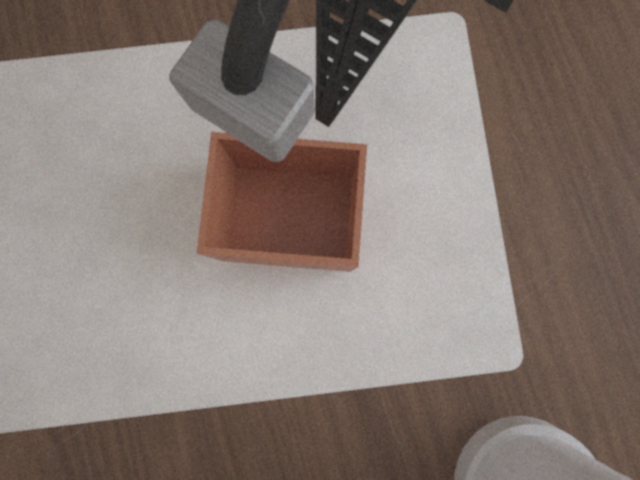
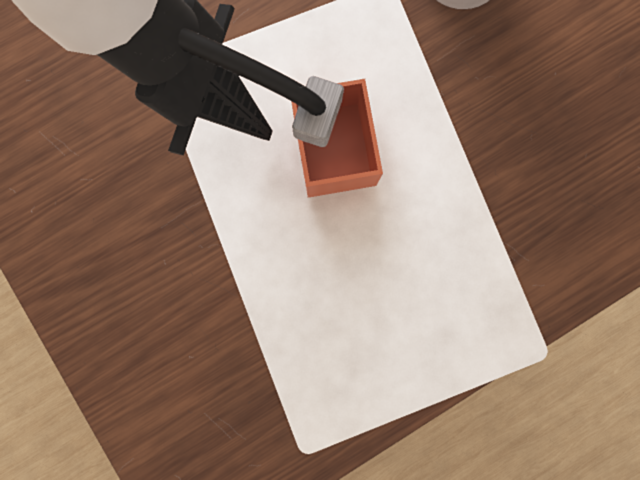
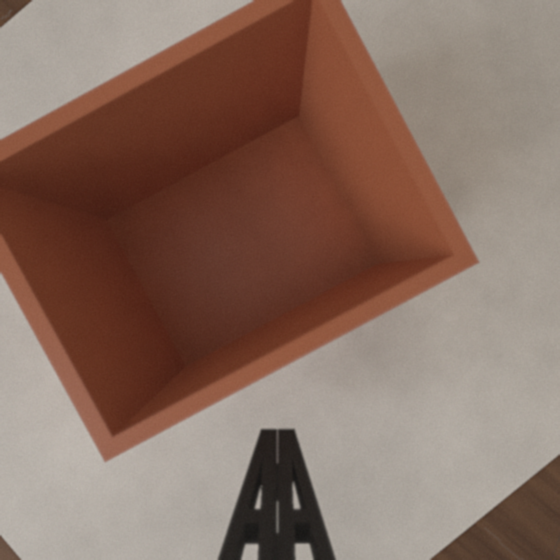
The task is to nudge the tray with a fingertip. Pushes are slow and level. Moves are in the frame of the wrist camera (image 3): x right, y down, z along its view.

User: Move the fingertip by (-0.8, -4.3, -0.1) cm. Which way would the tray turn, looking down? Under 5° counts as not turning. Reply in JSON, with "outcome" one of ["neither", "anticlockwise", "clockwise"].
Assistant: {"outcome": "neither"}

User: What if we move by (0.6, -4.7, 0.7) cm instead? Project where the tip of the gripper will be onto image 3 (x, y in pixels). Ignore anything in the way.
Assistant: (294, 291)

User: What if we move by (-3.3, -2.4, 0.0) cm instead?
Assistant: (175, 362)

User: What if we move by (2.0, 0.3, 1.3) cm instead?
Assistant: (334, 428)

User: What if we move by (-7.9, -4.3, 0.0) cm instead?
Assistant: (31, 302)

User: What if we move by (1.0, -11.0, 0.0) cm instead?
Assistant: (307, 94)
